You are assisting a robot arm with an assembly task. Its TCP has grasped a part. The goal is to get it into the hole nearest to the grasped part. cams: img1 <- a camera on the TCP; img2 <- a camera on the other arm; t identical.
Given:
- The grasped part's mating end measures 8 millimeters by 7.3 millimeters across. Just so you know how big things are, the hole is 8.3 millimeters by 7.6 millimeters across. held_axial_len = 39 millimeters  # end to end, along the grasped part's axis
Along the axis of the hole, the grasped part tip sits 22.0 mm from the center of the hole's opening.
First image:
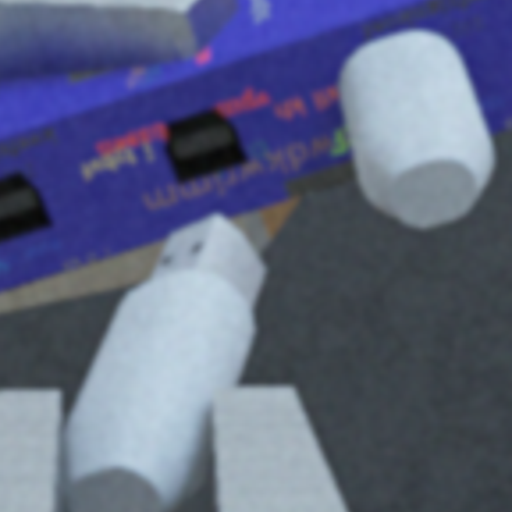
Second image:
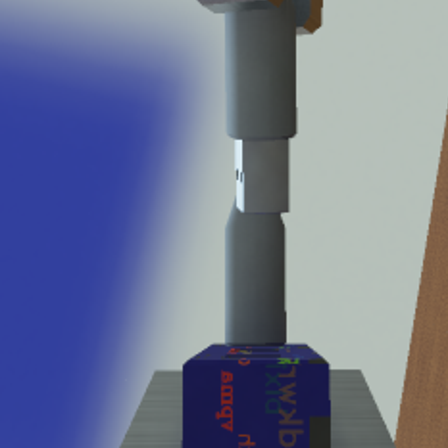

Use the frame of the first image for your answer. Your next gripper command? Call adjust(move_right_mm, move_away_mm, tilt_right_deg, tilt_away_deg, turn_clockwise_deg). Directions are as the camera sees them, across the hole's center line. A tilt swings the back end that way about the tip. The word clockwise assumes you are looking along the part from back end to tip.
adjust(-0.3, -1.2, 15, -4, 12)
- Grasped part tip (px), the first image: (213, 252)
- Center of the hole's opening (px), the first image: (202, 144)
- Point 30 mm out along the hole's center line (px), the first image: (212, 281)
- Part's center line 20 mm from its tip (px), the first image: (166, 371)
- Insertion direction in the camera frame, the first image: [-0.02, -0.28, 0.96]
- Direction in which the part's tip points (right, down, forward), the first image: [0.23, -0.34, 0.91]
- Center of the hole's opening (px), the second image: (254, 350)
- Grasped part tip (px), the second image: (262, 209)
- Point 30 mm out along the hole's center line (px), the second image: (253, 160)
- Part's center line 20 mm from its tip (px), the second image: (260, 86)
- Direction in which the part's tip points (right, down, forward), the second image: [0.01, 1.00, 0.04]
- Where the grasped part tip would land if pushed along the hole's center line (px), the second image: (262, 350)
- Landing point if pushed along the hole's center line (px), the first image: (206, 154)
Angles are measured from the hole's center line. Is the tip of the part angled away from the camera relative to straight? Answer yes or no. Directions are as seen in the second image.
yes
